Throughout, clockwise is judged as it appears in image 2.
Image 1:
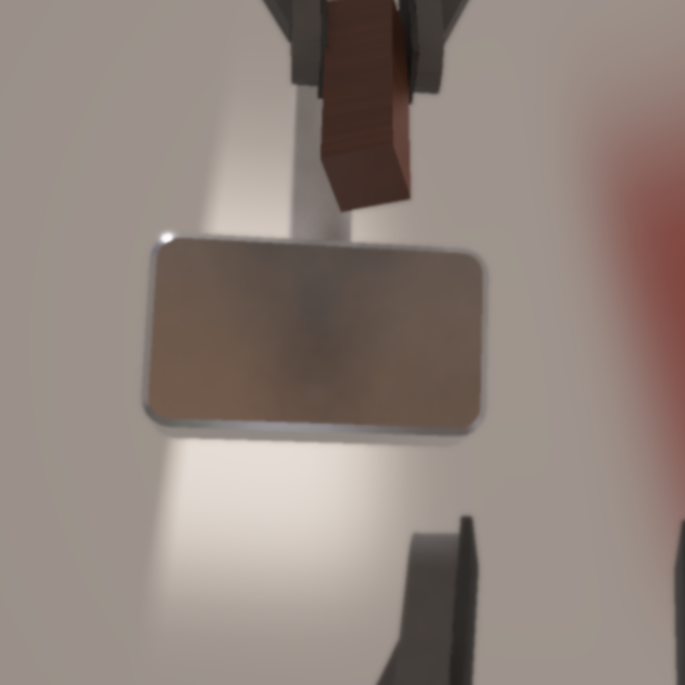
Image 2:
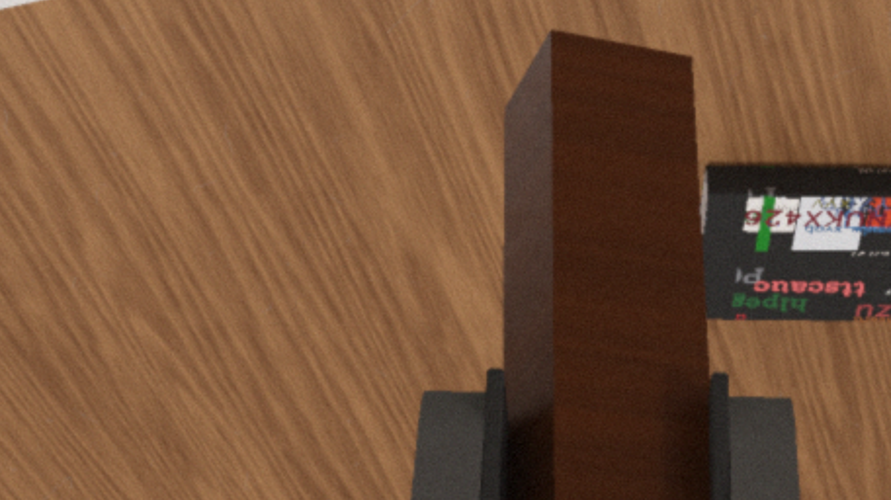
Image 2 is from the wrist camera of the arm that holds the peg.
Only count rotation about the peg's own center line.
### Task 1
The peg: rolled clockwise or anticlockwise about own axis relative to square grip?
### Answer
Clockwise
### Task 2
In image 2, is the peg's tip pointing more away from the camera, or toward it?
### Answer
Away
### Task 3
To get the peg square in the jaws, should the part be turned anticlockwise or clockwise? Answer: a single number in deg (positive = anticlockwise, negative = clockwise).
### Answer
20
